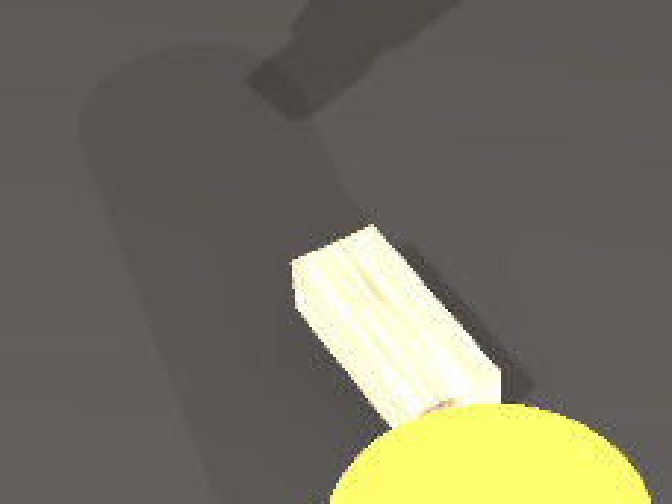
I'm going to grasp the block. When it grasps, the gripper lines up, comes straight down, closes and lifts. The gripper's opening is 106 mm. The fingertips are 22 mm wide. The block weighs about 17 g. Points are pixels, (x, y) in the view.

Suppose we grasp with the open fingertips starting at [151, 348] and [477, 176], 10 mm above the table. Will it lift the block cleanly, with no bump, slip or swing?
Yes
